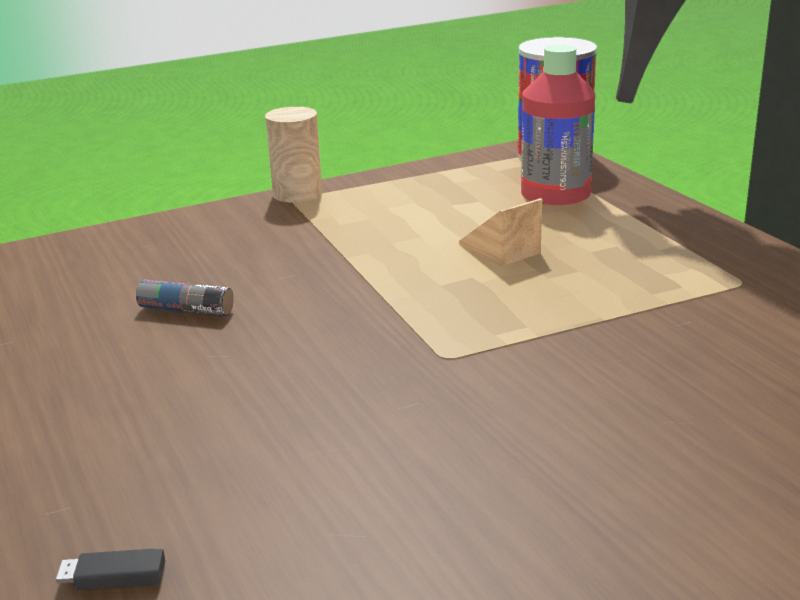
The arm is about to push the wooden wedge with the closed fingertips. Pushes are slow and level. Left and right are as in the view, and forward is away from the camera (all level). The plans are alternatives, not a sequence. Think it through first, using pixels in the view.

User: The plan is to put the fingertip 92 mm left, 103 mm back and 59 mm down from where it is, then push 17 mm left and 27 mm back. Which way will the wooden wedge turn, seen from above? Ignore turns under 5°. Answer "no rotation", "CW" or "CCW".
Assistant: Center of mass: (505, 233)
Path: (533, 209) to (517, 222)
Looking along the push, its line passes 2 mm left of the center of mass.
That leaves almost no lever to turn it.
Answer: no rotation

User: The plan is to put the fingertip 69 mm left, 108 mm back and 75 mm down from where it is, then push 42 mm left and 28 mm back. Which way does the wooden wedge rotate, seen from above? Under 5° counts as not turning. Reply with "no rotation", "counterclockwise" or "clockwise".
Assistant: Center of mass: (505, 233)
Path: (560, 227) to (514, 242)
Looking along the push, its line passes 1 mm right of the center of mass.
That leaves almost no lever to turn it.
Answer: no rotation

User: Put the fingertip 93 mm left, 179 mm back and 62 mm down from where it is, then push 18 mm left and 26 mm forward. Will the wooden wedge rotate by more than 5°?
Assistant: Center of mass: (505, 233)
Path: (542, 249) to (515, 237)
The line of the push goes through the center of mass.
That leaves almost no lever to turn it.
Answer: No.

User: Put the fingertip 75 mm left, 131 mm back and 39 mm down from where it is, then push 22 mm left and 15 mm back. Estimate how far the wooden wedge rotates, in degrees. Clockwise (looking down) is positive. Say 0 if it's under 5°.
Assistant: Center of mass: (505, 233)
Path: (559, 198) to (534, 205)
Looking along the push, its line passes 15 mm left of the center of mass.
Pushing on the left turns it clockwise.
Answer: 13

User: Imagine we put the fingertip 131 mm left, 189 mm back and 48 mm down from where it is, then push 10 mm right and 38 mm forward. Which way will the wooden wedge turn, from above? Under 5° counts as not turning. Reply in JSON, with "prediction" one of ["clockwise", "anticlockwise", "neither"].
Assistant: Center of mass: (505, 233)
Path: (494, 239) to (503, 219)
The line of the push goes through the center of mass.
That leaves almost no lever to turn it.
Answer: {"prediction": "neither"}
